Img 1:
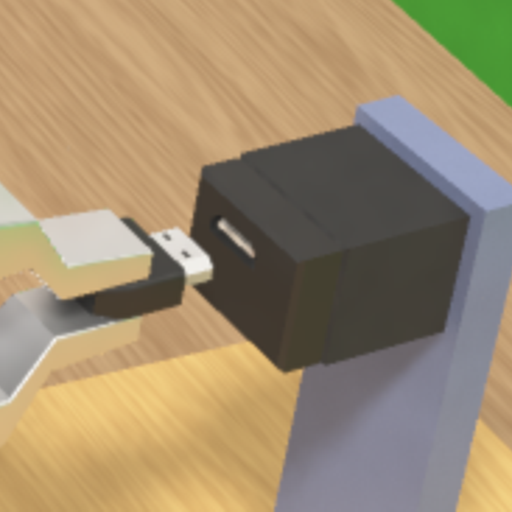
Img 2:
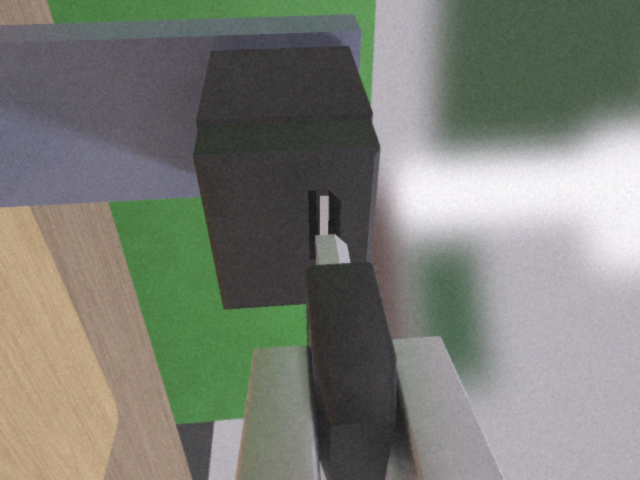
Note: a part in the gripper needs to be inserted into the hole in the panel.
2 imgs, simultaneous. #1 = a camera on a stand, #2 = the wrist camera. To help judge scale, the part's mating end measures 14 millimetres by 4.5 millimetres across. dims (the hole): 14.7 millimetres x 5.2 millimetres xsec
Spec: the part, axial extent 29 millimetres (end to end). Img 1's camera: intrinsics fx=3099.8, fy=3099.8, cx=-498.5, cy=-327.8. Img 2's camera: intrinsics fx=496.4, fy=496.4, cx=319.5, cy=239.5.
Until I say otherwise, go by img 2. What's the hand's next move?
It's lined up and straight, so push it straight in.
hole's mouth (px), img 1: (232, 239)
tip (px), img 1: (192, 250)
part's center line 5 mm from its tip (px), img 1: (171, 255)
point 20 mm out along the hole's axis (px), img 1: (151, 261)
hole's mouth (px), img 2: (324, 226)
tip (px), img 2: (330, 268)
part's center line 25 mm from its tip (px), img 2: (354, 424)
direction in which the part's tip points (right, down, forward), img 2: [-0.09, -0.66, 0.75]
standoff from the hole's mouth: 0.010 m
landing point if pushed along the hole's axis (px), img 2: (324, 226)
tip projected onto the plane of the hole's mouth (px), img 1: (232, 239)
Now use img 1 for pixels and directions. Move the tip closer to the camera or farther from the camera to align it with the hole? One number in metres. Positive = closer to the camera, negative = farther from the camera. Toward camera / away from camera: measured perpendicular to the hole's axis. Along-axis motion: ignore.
0.000
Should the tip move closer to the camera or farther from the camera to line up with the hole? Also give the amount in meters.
0.000 m
